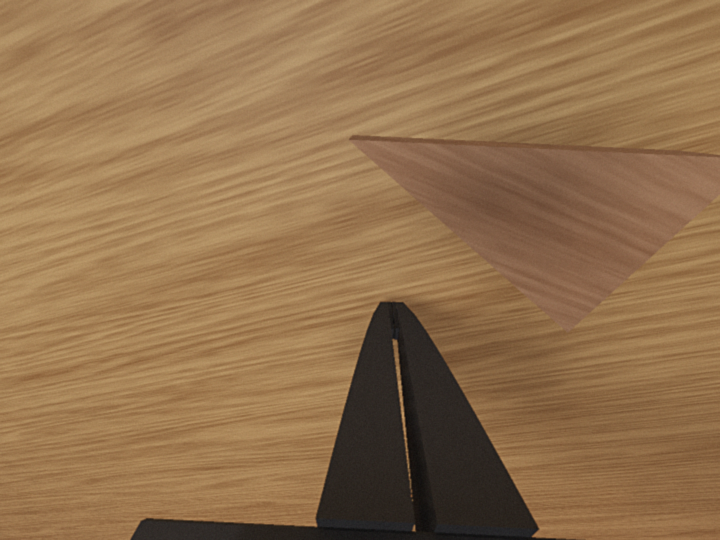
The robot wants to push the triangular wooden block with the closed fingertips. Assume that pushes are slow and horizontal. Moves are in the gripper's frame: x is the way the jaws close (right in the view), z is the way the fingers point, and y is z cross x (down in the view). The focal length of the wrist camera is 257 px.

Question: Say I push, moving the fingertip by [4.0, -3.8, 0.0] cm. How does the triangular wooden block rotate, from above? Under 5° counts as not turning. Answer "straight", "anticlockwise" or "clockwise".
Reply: straight

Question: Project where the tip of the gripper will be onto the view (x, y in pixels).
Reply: [513, 222]
